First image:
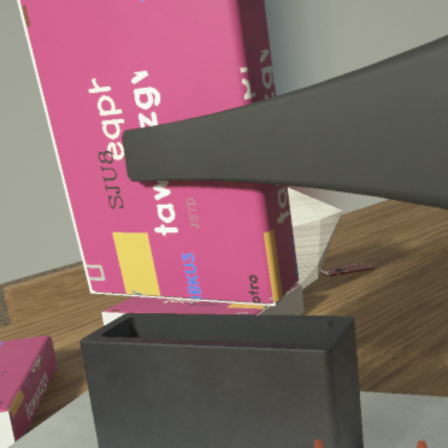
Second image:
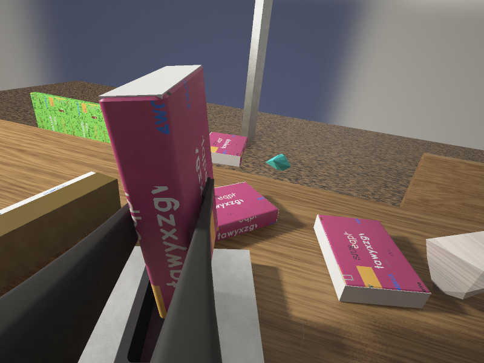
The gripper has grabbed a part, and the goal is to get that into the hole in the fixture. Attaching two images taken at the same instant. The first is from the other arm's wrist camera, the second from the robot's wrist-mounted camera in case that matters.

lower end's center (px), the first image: (190, 287)
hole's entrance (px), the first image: (212, 328)
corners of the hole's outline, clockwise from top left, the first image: (97, 336), (130, 316), (336, 320), (317, 344)
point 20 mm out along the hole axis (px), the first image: (205, 271)
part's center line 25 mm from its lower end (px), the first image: (178, 221)
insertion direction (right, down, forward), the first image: [0.13, 0.96, 0.24]
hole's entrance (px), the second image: (165, 291)
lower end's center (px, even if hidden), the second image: (194, 261)
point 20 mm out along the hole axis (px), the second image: (164, 266)
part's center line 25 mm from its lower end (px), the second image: (189, 229)
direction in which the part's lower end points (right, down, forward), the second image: [0.03, 0.87, 0.49]
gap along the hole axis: 10.1 mm
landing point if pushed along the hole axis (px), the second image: (194, 273)
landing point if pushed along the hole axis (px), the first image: (194, 314)
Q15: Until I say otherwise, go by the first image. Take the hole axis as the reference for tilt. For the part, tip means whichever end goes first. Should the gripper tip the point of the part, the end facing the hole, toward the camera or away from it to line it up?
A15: Toward the camera
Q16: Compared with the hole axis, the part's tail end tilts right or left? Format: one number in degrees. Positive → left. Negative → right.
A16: +3
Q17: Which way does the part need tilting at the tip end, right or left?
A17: Left
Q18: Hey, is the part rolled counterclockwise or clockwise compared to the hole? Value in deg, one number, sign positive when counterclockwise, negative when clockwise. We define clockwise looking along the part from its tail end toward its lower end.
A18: -6
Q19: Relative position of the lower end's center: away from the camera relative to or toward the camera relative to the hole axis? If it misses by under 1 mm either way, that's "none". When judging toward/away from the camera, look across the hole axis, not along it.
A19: away
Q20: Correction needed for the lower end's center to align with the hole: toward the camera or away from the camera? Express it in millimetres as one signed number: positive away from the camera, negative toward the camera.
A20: -20.0
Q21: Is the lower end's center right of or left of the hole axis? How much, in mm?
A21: 5.8 mm left
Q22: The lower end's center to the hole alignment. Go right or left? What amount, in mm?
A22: 5.8 mm right
